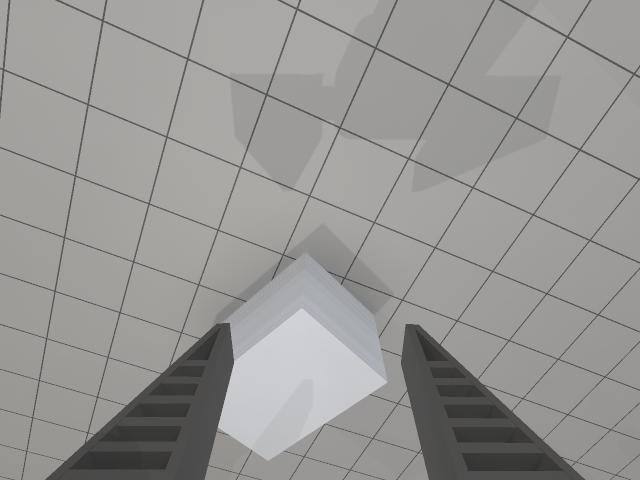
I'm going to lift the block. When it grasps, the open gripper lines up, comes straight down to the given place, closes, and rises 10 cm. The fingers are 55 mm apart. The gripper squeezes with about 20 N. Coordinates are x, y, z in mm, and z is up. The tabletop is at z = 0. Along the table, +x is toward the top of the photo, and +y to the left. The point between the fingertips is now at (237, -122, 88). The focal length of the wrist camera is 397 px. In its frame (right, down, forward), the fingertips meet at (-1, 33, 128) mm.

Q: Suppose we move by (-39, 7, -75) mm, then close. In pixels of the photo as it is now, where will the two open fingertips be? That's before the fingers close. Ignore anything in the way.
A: (252, 307) and (355, 308)

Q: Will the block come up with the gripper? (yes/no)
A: no

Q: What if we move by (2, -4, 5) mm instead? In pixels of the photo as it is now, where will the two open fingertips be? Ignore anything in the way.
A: (240, 349) and (418, 349)

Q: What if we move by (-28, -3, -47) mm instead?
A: (265, 323) and (385, 324)

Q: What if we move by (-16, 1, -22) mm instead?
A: (244, 339) and (385, 339)
